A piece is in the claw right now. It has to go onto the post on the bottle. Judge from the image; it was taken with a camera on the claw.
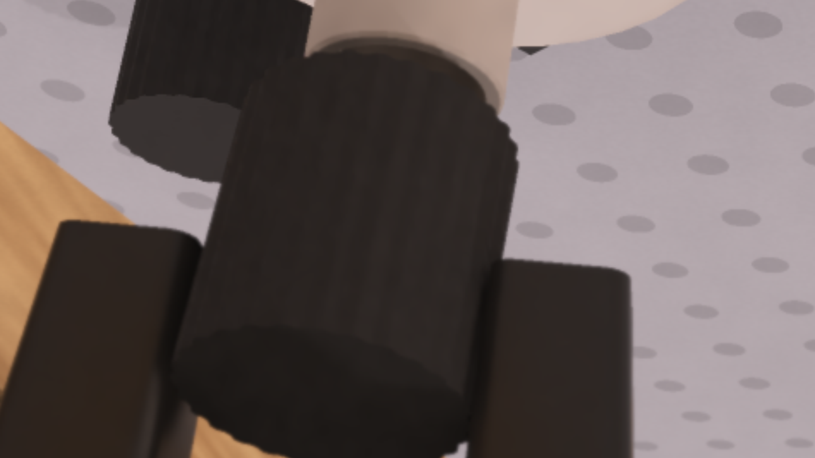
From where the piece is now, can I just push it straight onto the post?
Not yet. Swing the piece's tail end 2° right and 8° to the far side, pivoting on its leading end. Shift the piece 1 mm right. Then push it straight on.
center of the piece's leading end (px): (381, 141)
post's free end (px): (403, 89)
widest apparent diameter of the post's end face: 205 px
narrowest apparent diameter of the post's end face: 97 px
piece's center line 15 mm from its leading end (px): (342, 318)
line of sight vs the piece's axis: 55°
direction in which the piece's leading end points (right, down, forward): [0.09, -0.87, 0.48]
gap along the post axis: 4 mm
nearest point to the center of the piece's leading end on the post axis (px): (395, 141)
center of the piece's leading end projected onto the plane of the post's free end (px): (390, 89)
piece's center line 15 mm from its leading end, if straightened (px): (349, 333)
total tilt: 9°
